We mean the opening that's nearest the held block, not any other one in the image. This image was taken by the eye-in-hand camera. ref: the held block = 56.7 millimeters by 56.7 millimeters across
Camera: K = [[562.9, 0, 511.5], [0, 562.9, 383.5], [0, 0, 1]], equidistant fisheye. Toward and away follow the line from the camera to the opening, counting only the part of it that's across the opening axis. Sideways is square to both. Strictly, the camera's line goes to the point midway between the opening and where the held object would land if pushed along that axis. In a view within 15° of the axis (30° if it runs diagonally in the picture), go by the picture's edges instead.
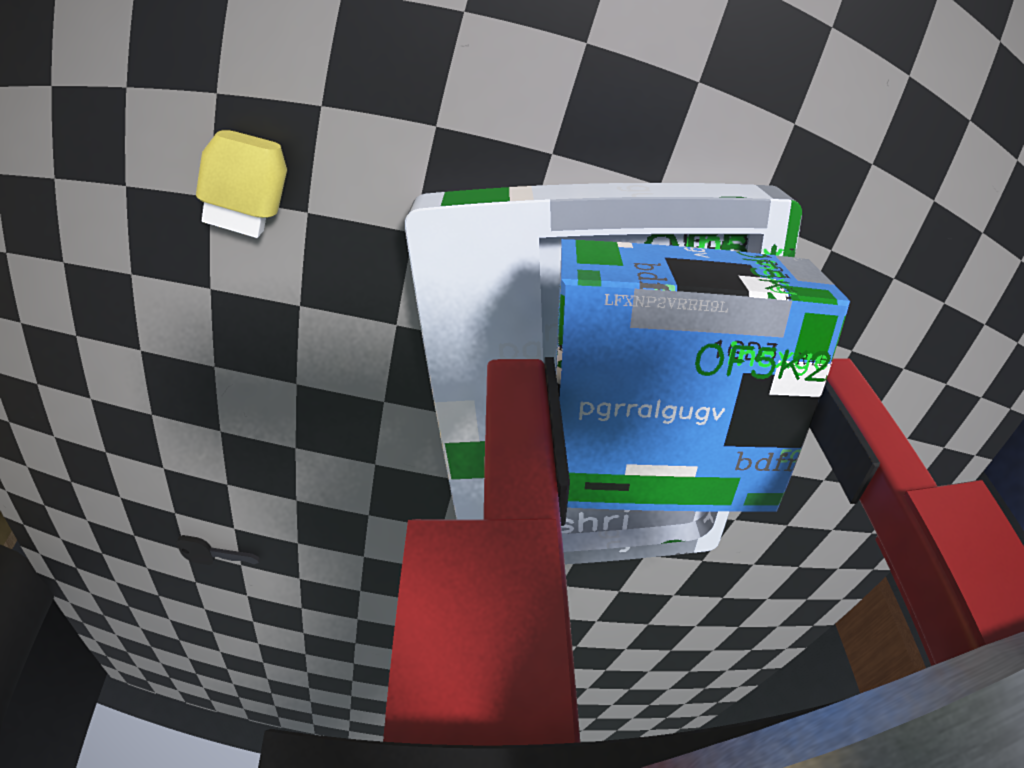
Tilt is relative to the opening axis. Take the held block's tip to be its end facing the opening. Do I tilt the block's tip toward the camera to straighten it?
Yes.
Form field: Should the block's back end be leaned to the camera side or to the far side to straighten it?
The back end should be leaned 6° to the far side.
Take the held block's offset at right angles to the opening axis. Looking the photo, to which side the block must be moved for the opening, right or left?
Left
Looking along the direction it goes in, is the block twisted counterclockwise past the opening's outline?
No.
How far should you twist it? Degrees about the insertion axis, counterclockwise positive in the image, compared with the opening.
+3
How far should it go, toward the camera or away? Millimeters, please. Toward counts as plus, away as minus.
-8.2 mm
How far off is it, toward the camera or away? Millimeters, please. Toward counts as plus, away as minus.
+8.2 mm
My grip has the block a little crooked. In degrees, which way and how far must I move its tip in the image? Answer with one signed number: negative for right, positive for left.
3°
